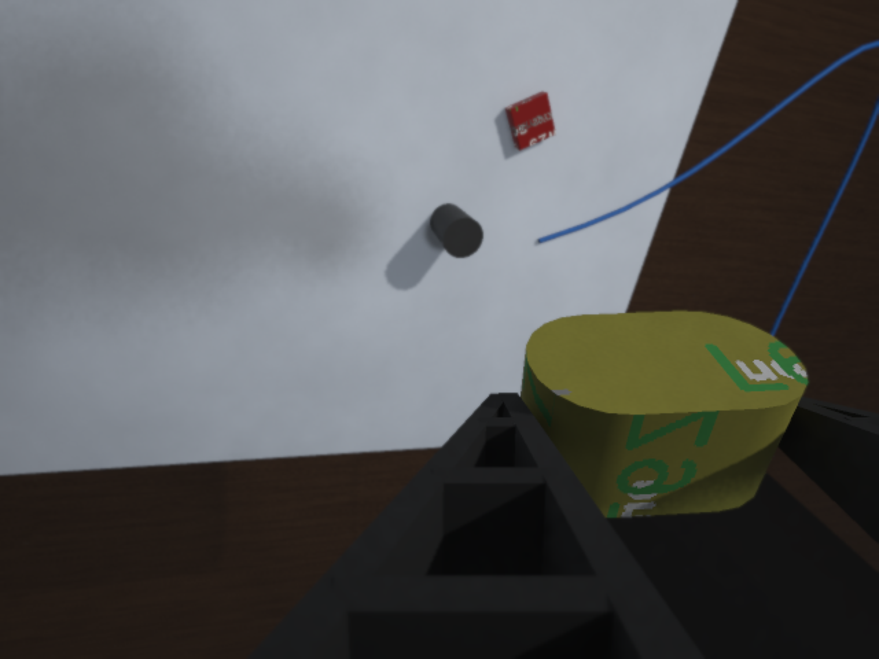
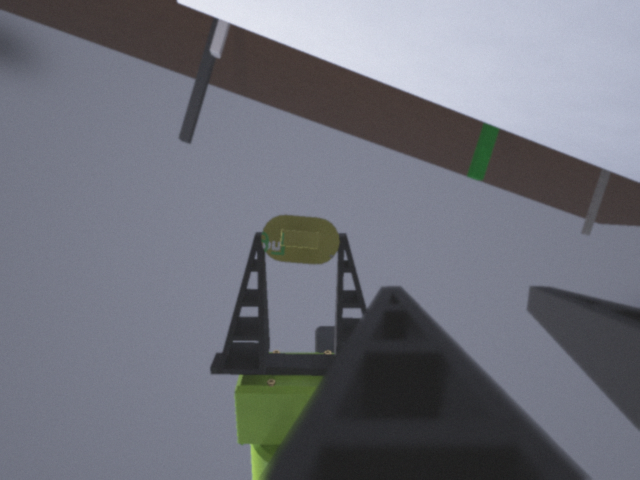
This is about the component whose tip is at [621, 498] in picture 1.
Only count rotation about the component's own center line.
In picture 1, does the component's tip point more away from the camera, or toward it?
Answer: Away
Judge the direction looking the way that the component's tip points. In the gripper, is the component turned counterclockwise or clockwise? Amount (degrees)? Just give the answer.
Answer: 4° counterclockwise
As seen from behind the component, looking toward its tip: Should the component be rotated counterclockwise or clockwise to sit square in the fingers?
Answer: Clockwise
